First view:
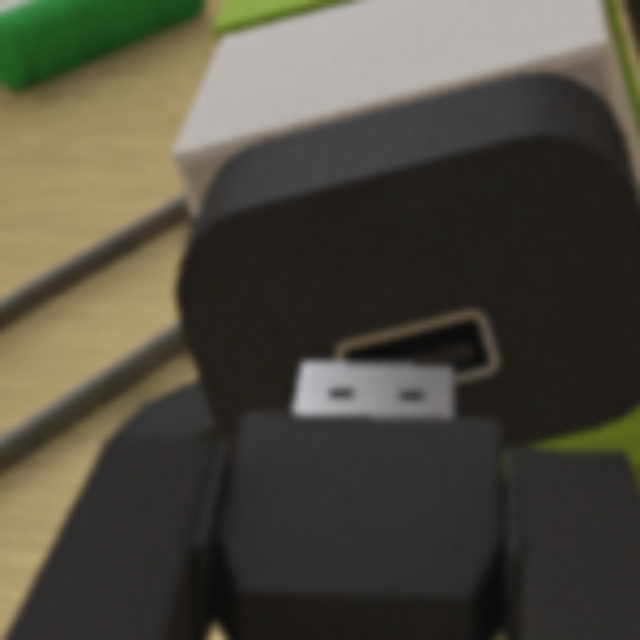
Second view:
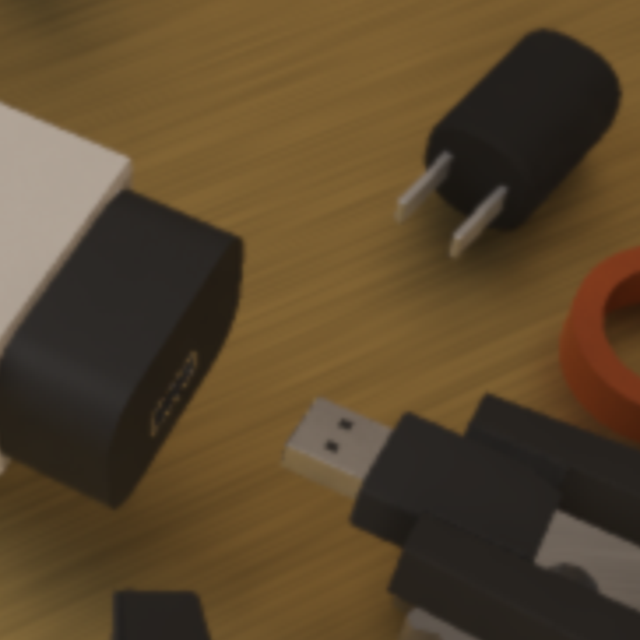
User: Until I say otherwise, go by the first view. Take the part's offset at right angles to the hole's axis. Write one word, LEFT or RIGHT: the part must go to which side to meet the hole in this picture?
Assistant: RIGHT
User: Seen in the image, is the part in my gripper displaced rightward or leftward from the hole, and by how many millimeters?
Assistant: Leftward, 2.9 mm
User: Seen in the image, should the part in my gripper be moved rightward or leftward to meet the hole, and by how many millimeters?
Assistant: Rightward, 2.9 mm
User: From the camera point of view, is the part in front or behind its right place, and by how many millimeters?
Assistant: In front, 6.2 mm
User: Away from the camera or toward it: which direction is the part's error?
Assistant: Toward the camera.
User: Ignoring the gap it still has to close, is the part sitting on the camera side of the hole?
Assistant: Yes
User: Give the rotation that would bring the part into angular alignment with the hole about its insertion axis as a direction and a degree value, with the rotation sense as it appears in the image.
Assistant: anticlockwise 18 deg
